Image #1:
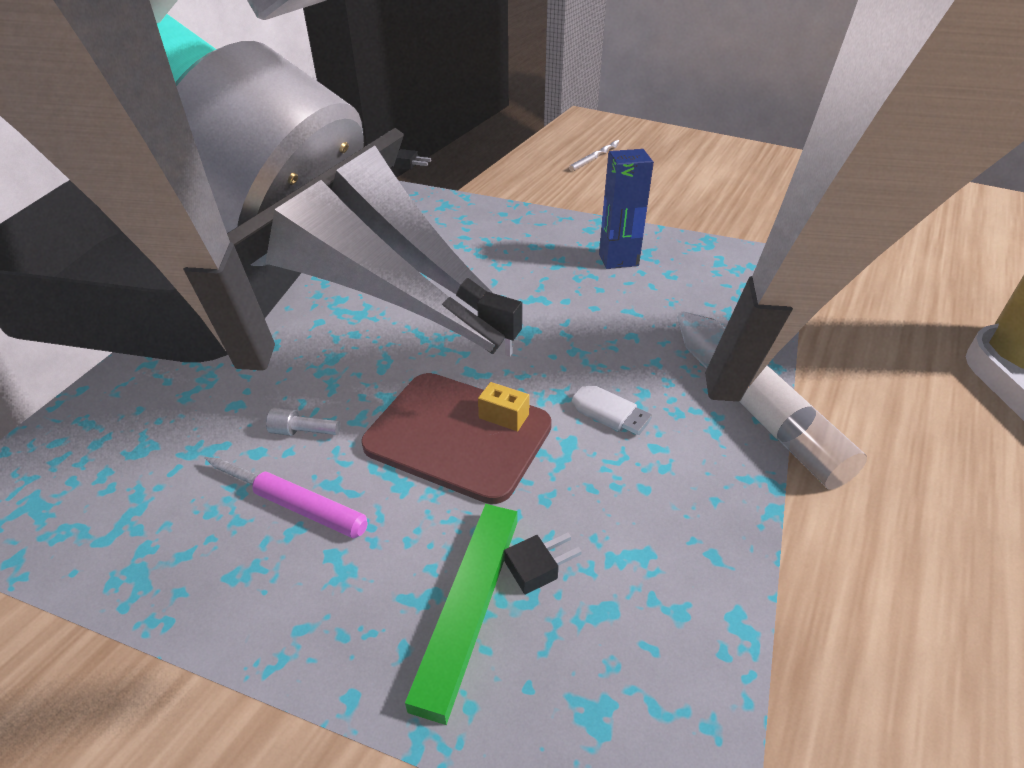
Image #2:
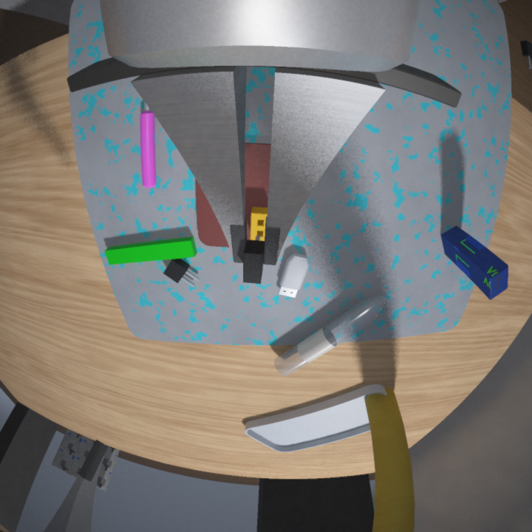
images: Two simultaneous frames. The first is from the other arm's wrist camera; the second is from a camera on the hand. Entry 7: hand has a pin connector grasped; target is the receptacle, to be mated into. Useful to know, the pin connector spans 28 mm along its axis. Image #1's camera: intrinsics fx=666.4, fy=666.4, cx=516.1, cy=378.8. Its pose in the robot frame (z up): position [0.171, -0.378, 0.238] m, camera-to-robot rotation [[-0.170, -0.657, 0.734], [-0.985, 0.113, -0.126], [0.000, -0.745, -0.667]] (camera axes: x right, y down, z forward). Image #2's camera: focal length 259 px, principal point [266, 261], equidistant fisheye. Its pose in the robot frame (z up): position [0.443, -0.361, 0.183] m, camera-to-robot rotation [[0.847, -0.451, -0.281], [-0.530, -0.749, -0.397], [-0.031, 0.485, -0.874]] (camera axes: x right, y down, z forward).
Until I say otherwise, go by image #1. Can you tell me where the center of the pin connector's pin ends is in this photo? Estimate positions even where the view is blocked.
[500, 351]
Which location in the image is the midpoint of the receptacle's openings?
[503, 395]
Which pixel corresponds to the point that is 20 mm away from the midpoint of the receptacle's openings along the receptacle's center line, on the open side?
[503, 364]
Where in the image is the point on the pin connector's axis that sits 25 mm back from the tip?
[499, 308]
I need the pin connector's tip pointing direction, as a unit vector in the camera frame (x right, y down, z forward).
[0.00, 0.72, 0.70]
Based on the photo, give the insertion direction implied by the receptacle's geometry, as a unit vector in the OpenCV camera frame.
[0.00, 0.75, 0.67]
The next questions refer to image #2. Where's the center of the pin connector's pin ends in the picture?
[257, 243]
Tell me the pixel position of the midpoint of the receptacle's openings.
[260, 228]
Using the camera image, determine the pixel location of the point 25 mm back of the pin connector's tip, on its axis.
[253, 265]
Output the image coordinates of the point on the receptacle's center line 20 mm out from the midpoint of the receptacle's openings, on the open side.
[258, 240]
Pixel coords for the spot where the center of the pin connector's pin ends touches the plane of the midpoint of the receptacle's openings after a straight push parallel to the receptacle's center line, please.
[260, 226]
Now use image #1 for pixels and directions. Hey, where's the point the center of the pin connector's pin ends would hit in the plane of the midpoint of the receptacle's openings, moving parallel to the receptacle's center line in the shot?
[501, 395]
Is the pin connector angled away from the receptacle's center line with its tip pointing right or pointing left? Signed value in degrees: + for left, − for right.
0
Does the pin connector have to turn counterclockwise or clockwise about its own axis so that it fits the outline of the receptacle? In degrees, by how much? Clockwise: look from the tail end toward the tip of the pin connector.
0 degrees
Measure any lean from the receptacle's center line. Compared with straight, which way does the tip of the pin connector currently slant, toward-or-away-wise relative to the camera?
Away from the camera
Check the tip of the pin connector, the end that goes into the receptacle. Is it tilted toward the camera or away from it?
Away from it
